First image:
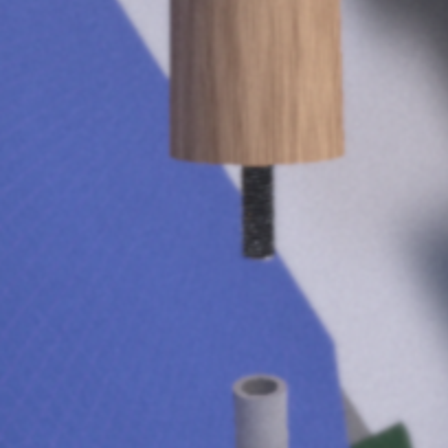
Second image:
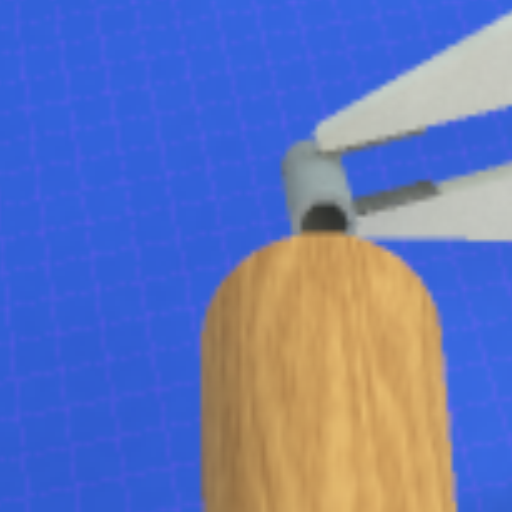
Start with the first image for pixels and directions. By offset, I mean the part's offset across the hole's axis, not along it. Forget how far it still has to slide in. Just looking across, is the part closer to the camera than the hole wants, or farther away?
farther away
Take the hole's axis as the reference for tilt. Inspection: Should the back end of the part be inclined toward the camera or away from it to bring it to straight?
The back end should be inclined 3° toward the camera.
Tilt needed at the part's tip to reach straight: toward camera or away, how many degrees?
Away, 3°
